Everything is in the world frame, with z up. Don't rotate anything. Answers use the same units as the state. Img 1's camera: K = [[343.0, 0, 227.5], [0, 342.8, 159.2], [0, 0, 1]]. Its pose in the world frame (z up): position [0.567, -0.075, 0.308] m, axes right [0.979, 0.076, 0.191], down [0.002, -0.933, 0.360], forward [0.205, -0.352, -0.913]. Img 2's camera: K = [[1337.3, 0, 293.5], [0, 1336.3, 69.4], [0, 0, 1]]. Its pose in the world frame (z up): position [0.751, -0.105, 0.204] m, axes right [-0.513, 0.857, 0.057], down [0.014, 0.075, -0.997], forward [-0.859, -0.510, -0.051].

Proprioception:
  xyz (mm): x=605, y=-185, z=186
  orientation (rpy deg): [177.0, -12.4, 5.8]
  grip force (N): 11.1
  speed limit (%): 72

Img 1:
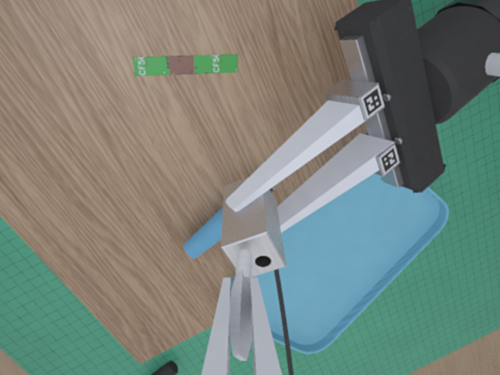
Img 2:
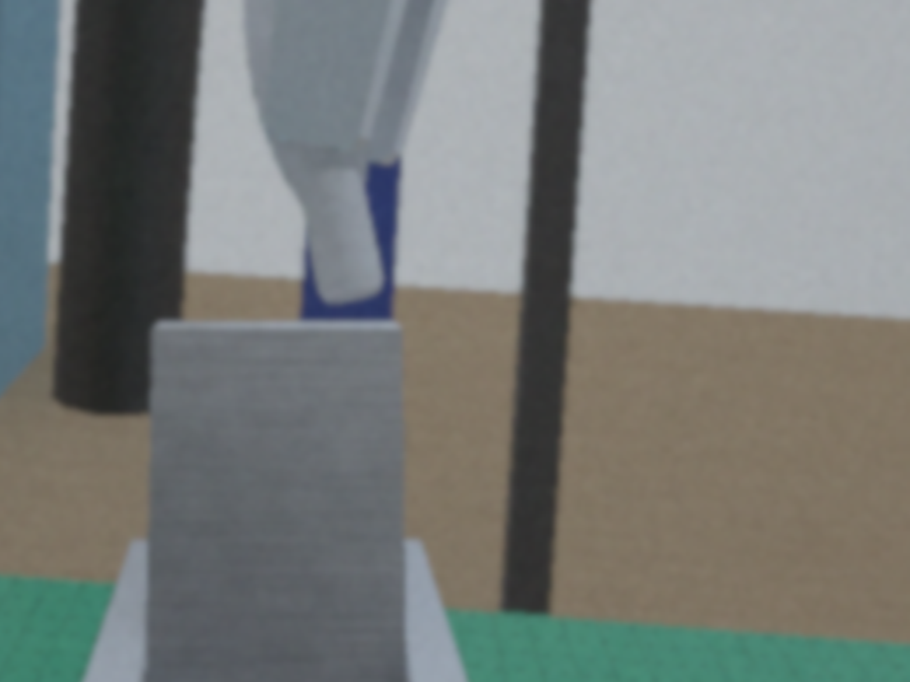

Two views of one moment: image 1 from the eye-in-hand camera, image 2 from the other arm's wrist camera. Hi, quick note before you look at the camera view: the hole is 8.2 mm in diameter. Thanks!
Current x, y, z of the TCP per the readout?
x=605, y=-185, z=186
